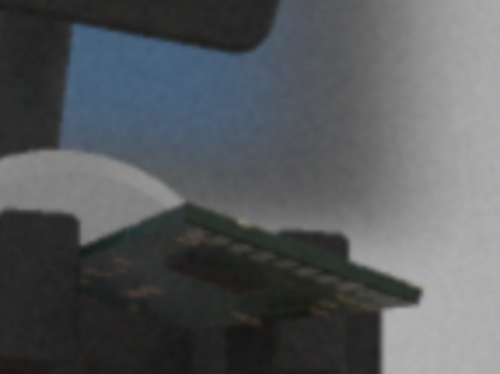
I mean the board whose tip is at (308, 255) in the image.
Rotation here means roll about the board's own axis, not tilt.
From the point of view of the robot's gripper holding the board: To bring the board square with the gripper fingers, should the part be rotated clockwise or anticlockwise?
clockwise
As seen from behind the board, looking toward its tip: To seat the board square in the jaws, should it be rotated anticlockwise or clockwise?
clockwise
